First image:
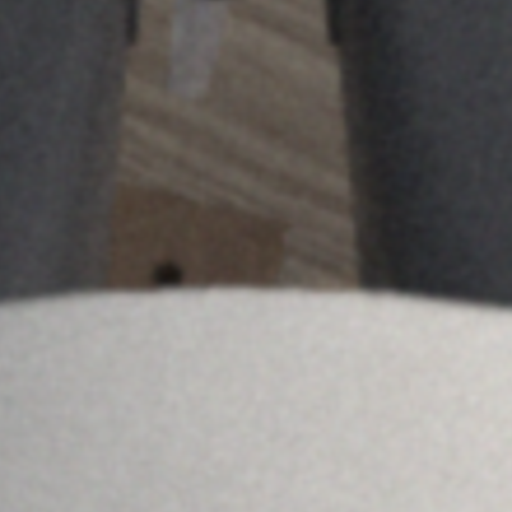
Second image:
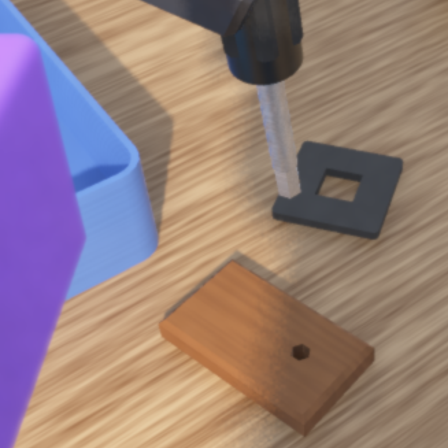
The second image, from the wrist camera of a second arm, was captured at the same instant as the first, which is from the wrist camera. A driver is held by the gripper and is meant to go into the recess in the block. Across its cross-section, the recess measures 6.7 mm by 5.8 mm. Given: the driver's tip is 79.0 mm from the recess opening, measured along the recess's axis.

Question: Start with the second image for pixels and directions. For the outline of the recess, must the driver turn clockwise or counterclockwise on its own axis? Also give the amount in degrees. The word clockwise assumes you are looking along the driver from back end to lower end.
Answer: clockwise, 15 degrees

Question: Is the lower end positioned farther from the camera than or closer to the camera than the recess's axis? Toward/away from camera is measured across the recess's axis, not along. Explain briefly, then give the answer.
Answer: The second image: lower end at (289, 190), recess at (300, 352)
The first image: lower end at (187, 82), recess at (168, 276)
Let g be the gap along the axis, d the offset away from the second image's camera, and s the offset to the right in the second image
s ≈ 0.5 mm
In the second image it looks 40.4 mm out along the axis: 0.58 g + 0.82 d = 40.4
In the first image it looks 5.8 mm across the axis (right is positive): -0.93 d - 0.38 s = 5.8
Solving: g = 78.8 mm, d = -6.4 mm
Answer: closer

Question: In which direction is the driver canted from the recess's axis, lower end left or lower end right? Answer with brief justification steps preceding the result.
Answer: Lower end at (289, 190)
50 mm back along its center line: (261, 34)
If it were straight, that would be at (276, 22)
The difference has a component of 16.1 px left
At about 4.78 px/mm, that's 16.1 / 4.78 = 3.4 mm
Its back end leans asin(3.4 / 50) = 4° that way, so its lower end points right
Answer: right

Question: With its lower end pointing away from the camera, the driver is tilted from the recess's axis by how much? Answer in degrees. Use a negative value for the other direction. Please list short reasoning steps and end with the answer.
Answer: If it were straight, the driver would be seen about 45° from end-on
It's seen about 41° from end-on
Its back end leans 45 - 41 = 4° closer to the camera, so its lower end points farther from the camera
Answer: +4
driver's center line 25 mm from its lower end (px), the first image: (201, 6)
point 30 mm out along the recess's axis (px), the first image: (161, 222)
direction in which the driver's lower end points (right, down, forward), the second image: [0.06, 0.62, 0.78]
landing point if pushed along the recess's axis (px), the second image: (303, 369)
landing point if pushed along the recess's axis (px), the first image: (197, 258)

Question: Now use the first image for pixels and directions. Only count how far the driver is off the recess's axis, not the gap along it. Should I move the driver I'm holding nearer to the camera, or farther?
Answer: I should move it nearer.

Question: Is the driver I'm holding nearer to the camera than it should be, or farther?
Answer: It's farther than it should be.
